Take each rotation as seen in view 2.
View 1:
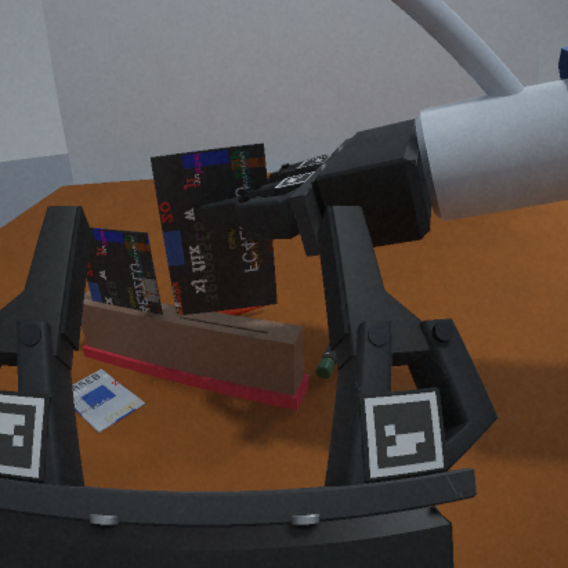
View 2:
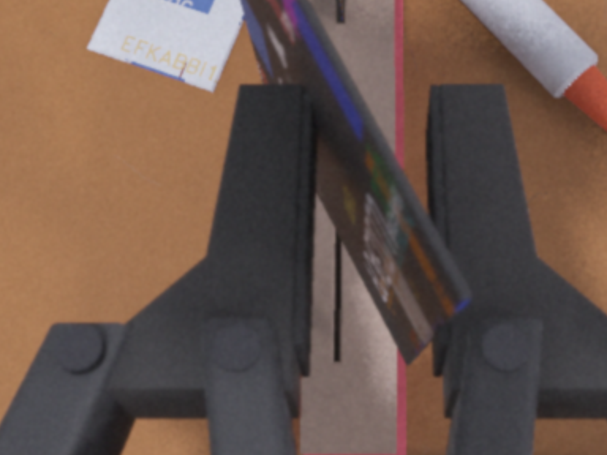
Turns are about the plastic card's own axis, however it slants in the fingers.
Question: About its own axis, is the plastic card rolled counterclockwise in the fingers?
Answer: yes

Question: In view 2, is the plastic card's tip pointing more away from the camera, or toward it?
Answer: away

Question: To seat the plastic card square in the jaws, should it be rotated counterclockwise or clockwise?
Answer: clockwise
